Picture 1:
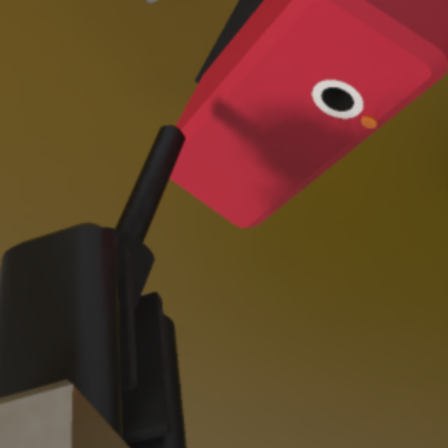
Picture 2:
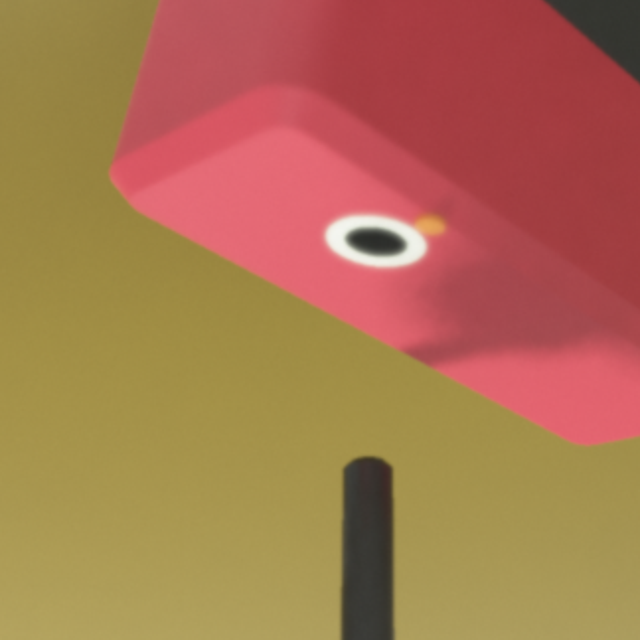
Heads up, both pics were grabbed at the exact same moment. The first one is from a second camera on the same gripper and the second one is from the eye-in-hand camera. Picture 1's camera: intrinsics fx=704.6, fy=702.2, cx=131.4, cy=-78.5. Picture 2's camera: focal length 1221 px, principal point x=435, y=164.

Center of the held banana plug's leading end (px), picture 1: x=173, y=131
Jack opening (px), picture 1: x=337, y=99
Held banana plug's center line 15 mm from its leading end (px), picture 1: x=133, y=225
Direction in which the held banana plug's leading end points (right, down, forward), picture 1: [0.39, -0.61, 0.69]
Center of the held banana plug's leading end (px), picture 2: x=368, y=462
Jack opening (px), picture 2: x=376, y=241
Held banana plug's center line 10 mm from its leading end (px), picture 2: x=367, y=591
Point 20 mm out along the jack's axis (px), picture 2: x=332, y=537
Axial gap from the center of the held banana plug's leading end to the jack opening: 7.9 mm
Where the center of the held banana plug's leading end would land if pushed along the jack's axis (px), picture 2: x=380, y=369
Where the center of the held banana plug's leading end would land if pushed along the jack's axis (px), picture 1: x=194, y=93
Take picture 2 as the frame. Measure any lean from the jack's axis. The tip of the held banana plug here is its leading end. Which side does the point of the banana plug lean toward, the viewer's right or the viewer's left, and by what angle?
The viewer's left, 7.4°
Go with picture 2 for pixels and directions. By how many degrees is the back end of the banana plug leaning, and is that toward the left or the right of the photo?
7.4°, toward the right.
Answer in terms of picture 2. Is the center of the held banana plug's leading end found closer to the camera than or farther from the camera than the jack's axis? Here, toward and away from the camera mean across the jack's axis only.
Farther
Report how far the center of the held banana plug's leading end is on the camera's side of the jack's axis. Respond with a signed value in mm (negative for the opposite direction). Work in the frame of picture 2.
-22.0
